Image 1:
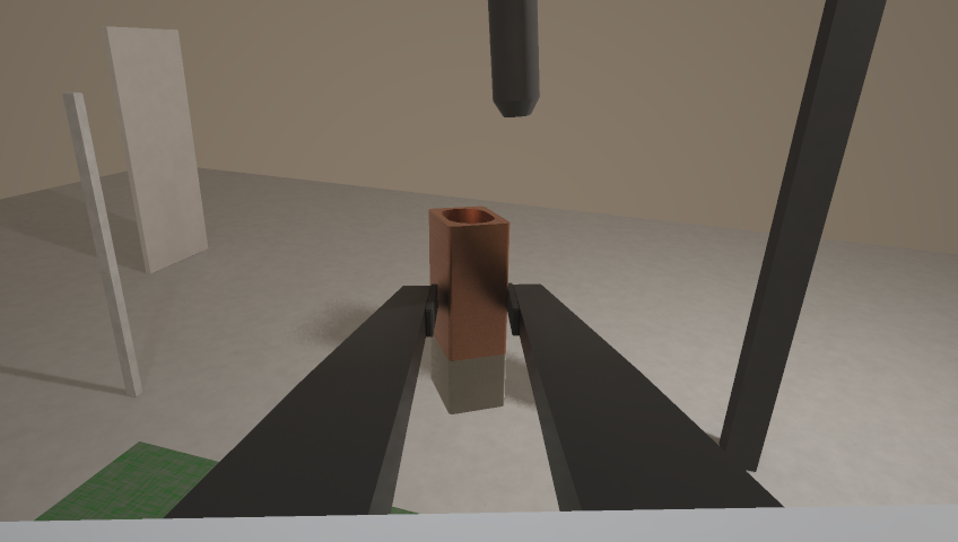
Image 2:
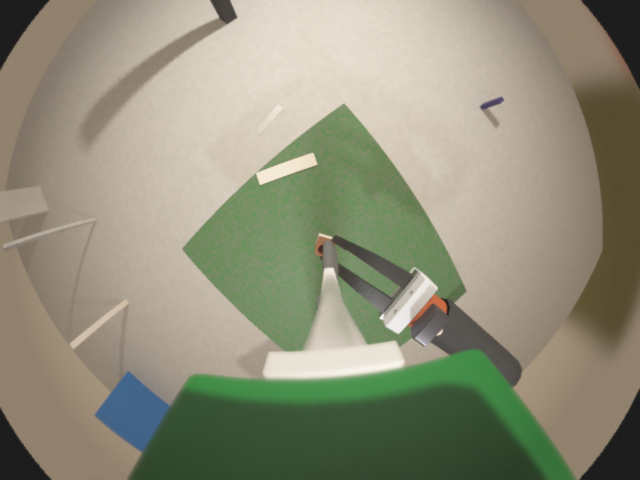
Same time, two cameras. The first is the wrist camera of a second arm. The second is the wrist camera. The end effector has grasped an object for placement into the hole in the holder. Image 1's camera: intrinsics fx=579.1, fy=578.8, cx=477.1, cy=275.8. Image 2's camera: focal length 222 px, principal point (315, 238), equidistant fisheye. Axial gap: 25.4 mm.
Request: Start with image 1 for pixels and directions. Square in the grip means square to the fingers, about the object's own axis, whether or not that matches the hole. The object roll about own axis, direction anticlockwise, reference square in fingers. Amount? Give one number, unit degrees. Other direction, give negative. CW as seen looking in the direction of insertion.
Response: 31
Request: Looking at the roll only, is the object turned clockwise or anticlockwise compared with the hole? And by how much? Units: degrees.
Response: 36° clockwise
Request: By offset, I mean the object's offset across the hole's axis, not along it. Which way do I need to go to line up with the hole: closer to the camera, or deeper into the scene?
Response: Closer to the camera.
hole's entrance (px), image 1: (467, 215)
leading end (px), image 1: (517, 115)
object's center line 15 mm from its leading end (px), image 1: (515, 52)
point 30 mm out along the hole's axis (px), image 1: (468, 95)
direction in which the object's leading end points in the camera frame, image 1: [0.06, 0.94, 0.34]
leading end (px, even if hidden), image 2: (329, 246)
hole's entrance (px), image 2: (325, 250)
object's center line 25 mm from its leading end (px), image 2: (330, 254)
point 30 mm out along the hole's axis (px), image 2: (325, 258)
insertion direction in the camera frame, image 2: [0.03, -0.22, 0.97]
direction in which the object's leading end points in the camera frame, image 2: [0.05, -0.29, 0.95]
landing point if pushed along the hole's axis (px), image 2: (328, 240)
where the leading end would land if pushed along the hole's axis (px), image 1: (514, 213)
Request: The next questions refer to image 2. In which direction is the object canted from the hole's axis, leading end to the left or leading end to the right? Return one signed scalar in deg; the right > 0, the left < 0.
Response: 1
